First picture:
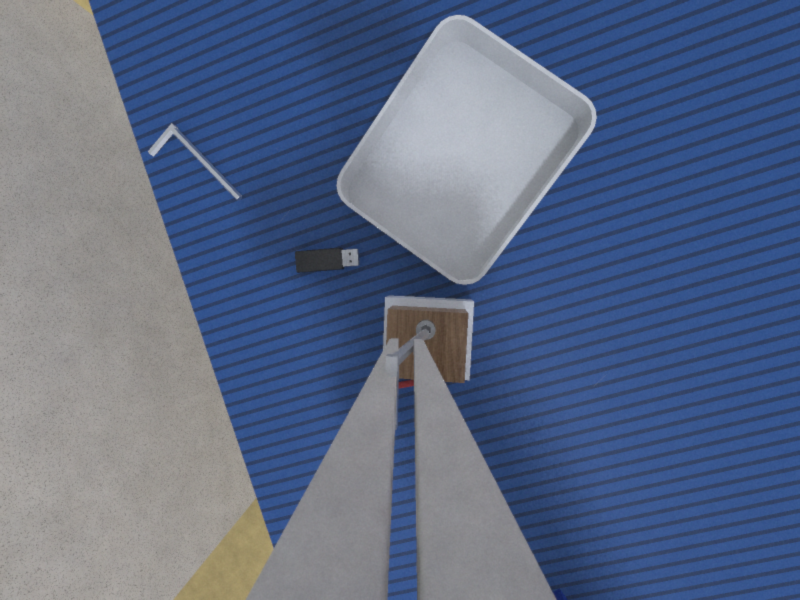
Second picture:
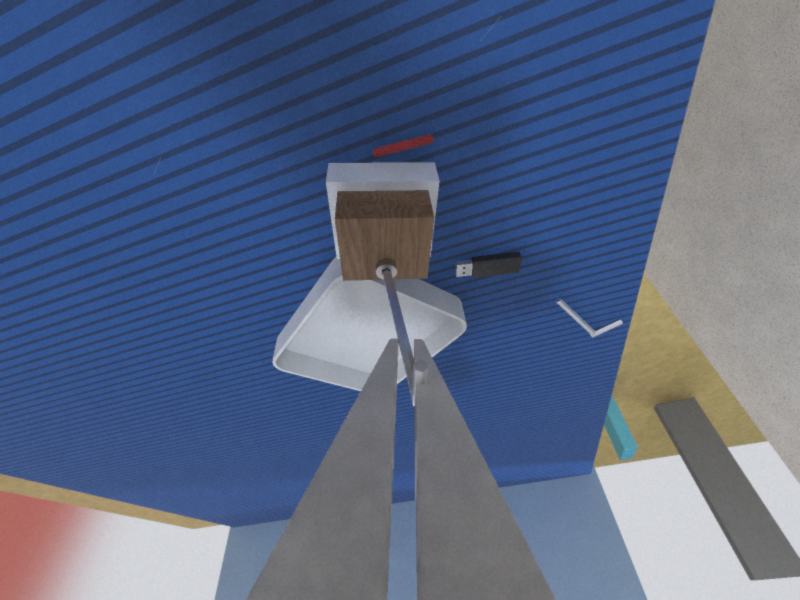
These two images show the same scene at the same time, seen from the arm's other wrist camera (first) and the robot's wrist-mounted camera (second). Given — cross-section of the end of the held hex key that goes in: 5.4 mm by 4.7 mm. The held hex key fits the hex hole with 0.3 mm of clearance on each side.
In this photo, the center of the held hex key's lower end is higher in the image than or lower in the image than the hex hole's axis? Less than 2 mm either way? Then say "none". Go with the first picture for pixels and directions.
none
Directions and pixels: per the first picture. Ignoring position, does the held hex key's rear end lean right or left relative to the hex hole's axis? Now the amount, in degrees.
left, 7.8°
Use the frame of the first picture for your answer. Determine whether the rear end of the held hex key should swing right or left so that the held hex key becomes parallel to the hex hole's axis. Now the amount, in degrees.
right, 7.8°
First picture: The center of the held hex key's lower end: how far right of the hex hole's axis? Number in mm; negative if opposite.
0
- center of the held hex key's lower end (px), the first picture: [425, 333]
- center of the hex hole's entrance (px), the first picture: [425, 330]
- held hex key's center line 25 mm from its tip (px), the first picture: [417, 340]
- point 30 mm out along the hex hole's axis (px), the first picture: [423, 339]
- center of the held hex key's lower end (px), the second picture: [386, 273]
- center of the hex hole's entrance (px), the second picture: [386, 272]
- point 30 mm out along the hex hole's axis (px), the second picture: [388, 314]
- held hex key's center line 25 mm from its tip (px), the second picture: [395, 307]
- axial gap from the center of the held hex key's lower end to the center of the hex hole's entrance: 2 mm
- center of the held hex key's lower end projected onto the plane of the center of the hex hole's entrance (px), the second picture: [386, 270]
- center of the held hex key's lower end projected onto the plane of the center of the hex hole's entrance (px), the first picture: [425, 332]
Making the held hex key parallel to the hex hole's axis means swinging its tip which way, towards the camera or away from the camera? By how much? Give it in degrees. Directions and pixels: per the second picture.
away, 0.4°
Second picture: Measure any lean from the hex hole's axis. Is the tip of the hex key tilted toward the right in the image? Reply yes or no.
no
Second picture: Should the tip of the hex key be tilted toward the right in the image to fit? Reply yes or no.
yes
